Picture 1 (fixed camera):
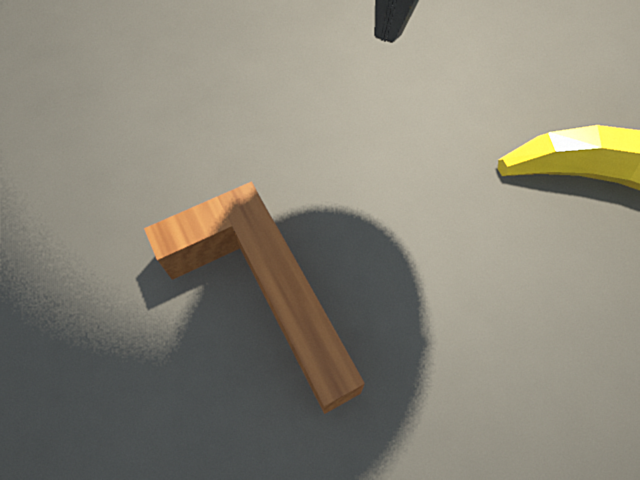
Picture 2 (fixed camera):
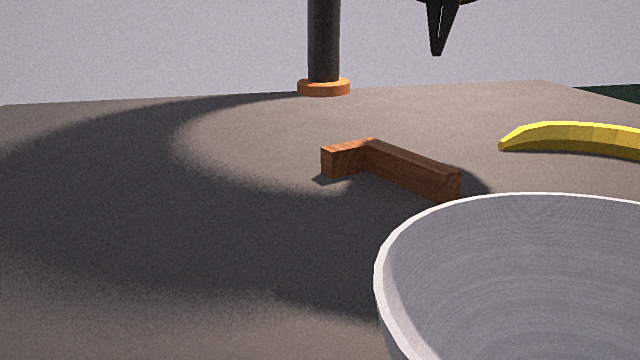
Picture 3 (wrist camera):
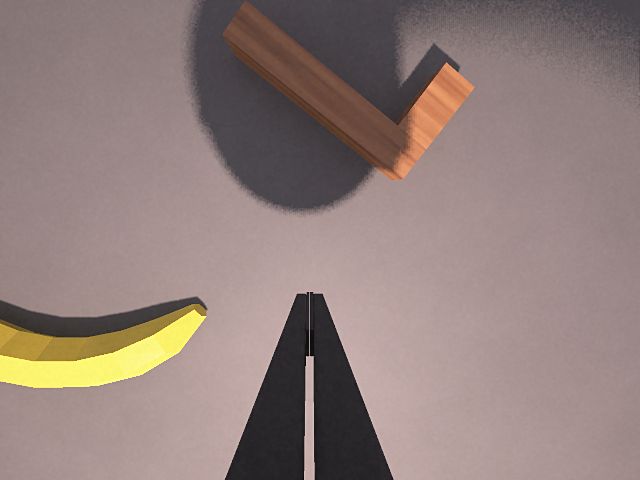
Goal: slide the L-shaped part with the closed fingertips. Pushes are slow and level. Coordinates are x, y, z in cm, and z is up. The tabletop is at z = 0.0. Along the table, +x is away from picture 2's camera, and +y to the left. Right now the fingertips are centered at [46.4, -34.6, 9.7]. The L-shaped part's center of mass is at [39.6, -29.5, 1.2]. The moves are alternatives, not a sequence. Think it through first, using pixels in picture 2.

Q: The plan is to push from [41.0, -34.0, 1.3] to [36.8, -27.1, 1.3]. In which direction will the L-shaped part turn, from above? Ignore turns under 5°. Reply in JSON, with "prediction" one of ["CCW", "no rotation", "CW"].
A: Center of mass: [387, 165]
Path: [436, 158] to [363, 176]
Looking along the push, its line passes 1.2 cm left of the center of mass.
Pushing on the left turns it clockwise.
Answer: {"prediction": "CW"}

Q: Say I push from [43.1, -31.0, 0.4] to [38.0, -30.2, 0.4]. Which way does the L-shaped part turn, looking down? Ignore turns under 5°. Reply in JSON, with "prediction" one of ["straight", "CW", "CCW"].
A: Center of mass: [387, 165]
Path: [398, 160] to [398, 180]
Looking along the push, its line passes 1.0 cm left of the center of mass.
Pushing on the left turns it clockwise.
Answer: {"prediction": "CW"}

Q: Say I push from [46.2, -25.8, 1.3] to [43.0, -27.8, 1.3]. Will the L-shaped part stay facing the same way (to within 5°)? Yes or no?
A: Center of mass: [387, 165]
Path: [341, 144] to [364, 153]
Looking along the push, its line passes 0.3 cm left of the center of mass.
That leaves almost no lever to turn it.
Answer: Yes

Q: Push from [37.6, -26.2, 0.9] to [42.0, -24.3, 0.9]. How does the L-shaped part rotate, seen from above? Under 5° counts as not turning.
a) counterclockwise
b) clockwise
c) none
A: Center of mass: [387, 165]
Path: [350, 178] to [327, 161]
Looking along the push, its line passes 3.8 cm left of the center of mass.
Pushing on the left turns it clockwise.
Answer: b

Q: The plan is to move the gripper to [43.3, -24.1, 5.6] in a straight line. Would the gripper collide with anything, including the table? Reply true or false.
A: Path of the gripper's tip: [435, 54] to [324, 108]
Height above the table: 9.7 cm to 5.6 cm
Nothing is in the way.
Answer: false

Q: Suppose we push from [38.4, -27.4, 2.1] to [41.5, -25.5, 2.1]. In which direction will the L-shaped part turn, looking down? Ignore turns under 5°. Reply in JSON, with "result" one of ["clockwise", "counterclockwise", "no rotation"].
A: Center of mass: [387, 165]
Path: [364, 161] to [340, 150]
Looking along the push, its line passes 2.4 cm left of the center of mass.
Pushing on the left turns it clockwise.
Answer: {"result": "clockwise"}

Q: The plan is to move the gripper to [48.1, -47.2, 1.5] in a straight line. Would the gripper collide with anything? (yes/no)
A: Path of the gripper's tip: [435, 54] to [548, 132]
Height above the table: 9.7 cm to 1.5 cm
After 13.2 cm, a finger hits the banana at [536, 124].
Answer: yes
